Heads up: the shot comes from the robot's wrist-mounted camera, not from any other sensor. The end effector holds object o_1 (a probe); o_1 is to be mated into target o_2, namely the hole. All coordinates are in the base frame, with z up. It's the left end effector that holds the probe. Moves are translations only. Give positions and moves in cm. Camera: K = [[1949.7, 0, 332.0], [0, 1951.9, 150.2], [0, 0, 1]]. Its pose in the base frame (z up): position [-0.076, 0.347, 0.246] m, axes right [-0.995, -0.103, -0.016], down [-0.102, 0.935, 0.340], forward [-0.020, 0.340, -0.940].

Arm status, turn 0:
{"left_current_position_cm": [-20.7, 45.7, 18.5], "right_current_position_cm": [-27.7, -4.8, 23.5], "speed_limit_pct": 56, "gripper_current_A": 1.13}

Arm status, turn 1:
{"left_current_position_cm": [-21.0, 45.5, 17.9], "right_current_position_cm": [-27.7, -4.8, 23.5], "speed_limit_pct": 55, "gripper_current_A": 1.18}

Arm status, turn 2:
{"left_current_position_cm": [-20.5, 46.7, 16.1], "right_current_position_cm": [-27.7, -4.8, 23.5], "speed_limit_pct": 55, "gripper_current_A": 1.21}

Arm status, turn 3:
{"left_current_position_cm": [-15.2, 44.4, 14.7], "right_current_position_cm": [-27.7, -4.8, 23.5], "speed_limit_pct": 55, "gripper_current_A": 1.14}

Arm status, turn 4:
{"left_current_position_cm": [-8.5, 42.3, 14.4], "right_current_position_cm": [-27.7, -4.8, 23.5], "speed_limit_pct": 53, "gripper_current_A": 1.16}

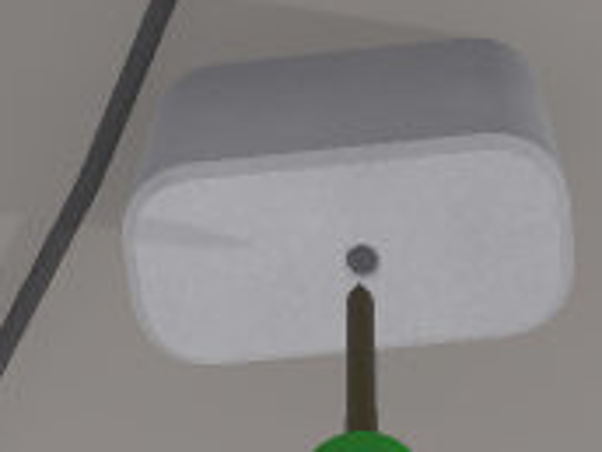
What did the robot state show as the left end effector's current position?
[-8.5, 42.3, 14.4]
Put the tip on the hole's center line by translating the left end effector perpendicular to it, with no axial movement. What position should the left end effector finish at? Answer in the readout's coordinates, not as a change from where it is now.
[-8.5, 42.3, 14.4]
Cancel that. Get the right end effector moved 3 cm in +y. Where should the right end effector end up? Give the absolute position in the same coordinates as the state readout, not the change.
[-27.7, -1.8, 23.5]
